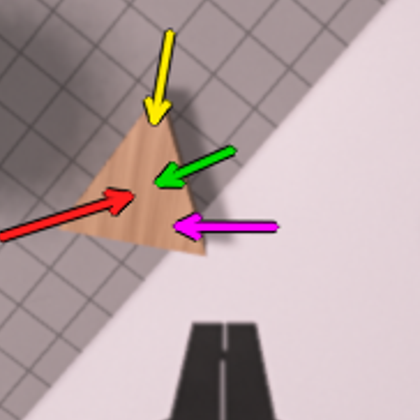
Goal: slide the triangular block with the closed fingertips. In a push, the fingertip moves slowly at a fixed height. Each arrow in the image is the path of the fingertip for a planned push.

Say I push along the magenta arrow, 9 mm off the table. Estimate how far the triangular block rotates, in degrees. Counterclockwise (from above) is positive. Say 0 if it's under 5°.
-23
